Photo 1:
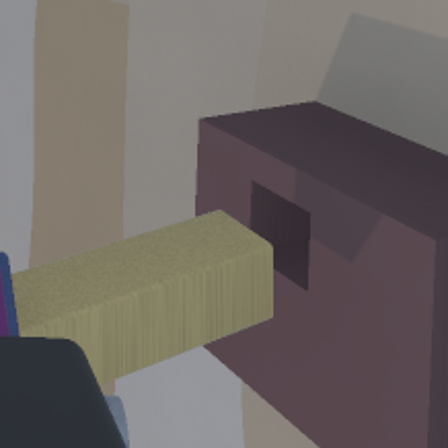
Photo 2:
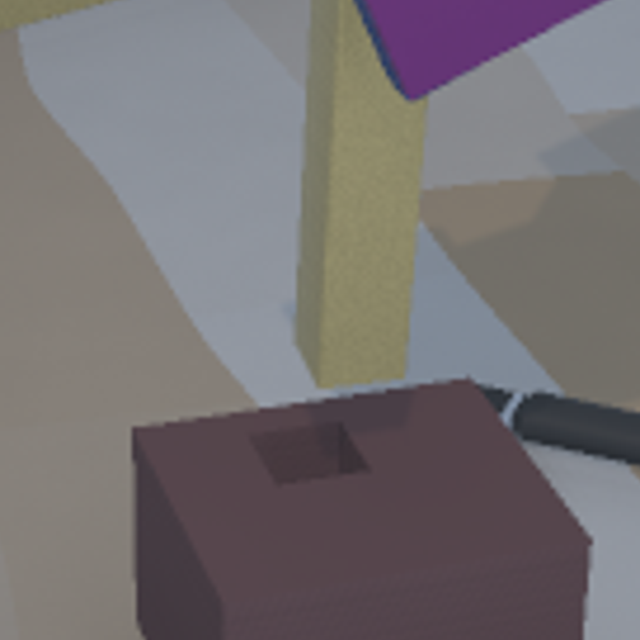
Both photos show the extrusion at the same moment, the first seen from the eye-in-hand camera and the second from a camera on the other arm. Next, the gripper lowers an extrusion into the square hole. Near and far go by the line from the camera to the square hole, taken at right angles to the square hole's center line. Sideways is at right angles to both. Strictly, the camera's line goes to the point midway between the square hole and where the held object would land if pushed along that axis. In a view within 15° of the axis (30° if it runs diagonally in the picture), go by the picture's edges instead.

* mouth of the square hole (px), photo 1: (278, 233)
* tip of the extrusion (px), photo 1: (244, 262)
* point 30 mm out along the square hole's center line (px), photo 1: (106, 274)
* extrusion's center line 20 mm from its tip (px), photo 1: (121, 304)
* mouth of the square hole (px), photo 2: (308, 452)
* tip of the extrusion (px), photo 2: (349, 358)
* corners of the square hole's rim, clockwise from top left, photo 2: (246, 434), (339, 420), (371, 470), (276, 485)
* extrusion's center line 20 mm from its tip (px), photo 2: (359, 196)
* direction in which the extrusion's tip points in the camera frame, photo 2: [-0.08, 0.81, 0.58]
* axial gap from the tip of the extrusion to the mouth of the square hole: 11.0 mm
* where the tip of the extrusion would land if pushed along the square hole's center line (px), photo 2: (346, 445)
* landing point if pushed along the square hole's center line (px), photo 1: (304, 247)
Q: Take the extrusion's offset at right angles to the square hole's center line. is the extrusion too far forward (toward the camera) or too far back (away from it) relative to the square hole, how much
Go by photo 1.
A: too far forward, 3.9 mm
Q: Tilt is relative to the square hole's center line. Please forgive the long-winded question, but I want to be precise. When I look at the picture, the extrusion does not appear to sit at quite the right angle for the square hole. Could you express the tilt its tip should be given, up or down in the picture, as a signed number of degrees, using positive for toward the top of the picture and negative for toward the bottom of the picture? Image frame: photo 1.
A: -3.5°
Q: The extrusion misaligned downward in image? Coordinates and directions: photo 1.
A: Yes
